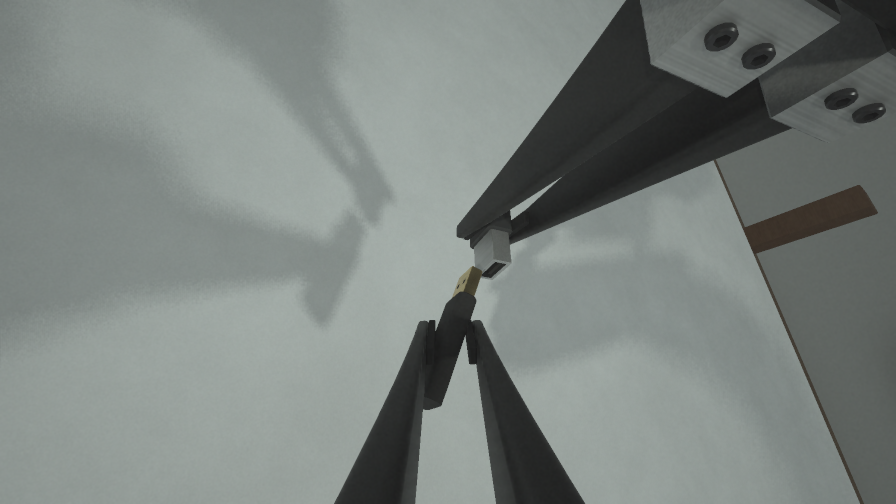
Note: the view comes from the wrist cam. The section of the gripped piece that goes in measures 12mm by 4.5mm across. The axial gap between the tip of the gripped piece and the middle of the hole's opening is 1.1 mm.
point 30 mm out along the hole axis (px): (498, 349)

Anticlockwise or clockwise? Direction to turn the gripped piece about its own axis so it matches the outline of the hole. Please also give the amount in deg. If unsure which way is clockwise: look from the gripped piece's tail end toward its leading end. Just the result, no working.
0°
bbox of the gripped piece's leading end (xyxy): [459, 265, 483, 282]
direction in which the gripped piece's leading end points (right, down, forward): [0.32, -0.77, 0.55]
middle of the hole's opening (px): (492, 270)
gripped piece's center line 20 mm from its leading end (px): (454, 320)

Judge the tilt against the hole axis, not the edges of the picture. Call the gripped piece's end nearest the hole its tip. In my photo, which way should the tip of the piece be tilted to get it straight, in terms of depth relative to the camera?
Toward the camera

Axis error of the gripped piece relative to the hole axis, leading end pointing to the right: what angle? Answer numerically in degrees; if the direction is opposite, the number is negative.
+19

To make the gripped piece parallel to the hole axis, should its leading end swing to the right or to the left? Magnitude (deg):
19° left

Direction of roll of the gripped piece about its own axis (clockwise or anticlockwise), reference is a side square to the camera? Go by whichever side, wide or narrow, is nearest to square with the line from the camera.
clockwise
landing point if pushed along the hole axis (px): (470, 271)
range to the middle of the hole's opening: 15.5 cm

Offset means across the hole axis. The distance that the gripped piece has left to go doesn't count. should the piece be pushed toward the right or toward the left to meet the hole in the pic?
toward the right

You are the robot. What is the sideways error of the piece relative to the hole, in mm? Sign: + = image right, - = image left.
-8.3 mm

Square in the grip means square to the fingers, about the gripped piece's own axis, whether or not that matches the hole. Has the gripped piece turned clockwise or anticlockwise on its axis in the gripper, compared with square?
clockwise
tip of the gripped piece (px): (470, 274)
